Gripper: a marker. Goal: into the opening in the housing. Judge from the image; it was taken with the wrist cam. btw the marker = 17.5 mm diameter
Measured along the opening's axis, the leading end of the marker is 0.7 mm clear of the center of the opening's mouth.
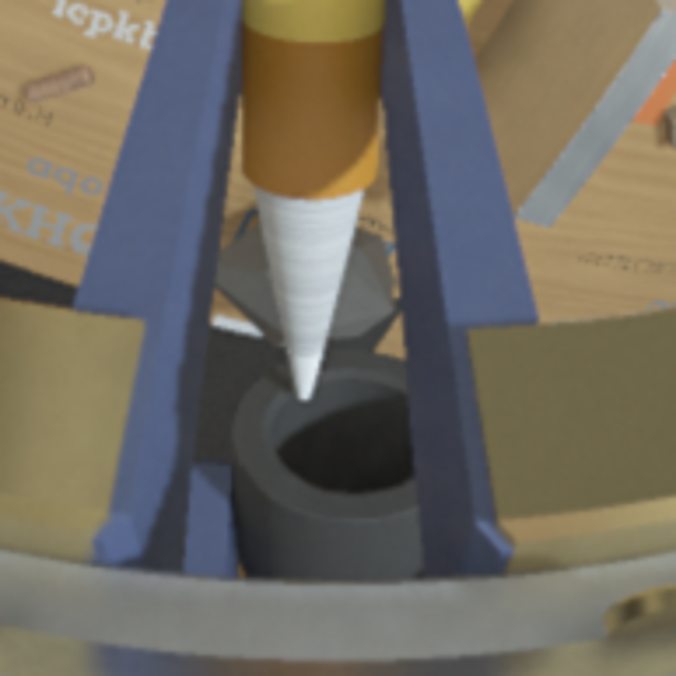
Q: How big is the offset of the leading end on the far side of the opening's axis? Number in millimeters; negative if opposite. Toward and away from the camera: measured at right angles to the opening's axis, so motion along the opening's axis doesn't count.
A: 5.8
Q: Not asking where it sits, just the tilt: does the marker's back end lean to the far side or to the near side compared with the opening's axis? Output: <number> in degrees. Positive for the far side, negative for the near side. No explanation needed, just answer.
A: 6
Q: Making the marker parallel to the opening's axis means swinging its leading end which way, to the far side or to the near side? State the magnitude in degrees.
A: far side, 6°
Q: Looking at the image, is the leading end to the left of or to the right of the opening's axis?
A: left
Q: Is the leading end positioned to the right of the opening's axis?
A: no
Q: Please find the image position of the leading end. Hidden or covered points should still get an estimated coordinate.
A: (303, 395)
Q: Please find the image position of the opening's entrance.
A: (352, 428)
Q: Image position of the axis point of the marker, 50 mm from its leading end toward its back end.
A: (310, 110)
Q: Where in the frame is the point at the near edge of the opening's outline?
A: (352, 488)
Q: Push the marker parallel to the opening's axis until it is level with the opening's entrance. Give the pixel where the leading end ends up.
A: (303, 398)
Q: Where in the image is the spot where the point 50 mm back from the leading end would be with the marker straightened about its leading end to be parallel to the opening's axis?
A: (309, 131)
